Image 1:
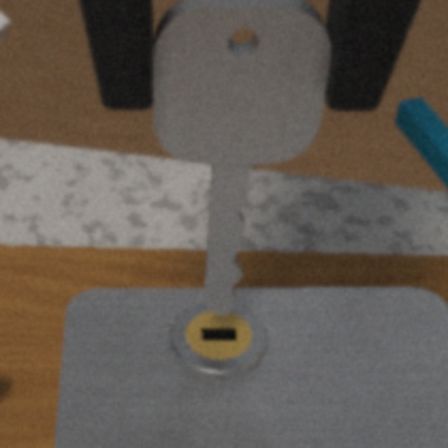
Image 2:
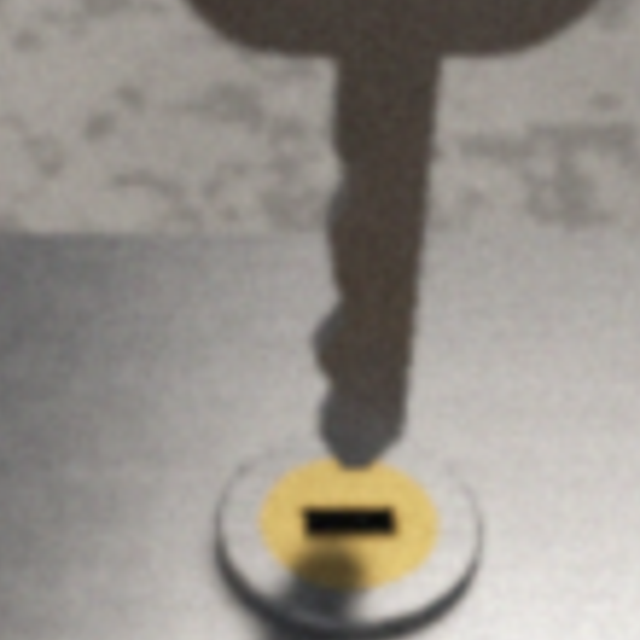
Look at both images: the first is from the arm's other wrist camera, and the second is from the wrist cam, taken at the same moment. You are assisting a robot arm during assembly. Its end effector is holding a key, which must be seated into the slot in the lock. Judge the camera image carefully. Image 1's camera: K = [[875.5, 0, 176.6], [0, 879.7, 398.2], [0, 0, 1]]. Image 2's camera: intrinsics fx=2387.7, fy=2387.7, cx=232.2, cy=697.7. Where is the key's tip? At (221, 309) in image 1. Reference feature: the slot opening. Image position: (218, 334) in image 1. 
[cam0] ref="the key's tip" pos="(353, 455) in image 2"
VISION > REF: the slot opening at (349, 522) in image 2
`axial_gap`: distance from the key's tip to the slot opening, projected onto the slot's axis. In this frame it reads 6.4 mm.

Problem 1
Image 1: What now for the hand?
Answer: It's lined up and straight, so slide it straight in.
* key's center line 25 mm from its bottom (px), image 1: (230, 195)
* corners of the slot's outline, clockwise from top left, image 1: (200, 328), (236, 328), (237, 340), (201, 340)
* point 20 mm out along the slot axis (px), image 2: (367, 297)
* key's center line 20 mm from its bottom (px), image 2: (371, 214)
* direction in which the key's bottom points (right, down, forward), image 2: [-0.02, 0.63, 0.78]
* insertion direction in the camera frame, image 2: [-0.02, 0.63, 0.78]
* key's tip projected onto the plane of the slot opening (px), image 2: (347, 522)
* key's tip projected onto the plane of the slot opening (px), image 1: (219, 334)
